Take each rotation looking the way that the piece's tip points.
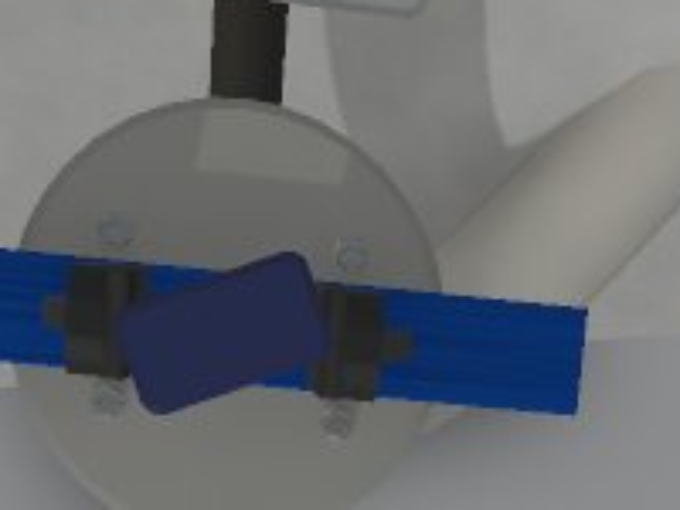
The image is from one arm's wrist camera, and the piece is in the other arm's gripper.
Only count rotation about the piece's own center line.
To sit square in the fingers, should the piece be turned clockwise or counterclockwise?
counterclockwise
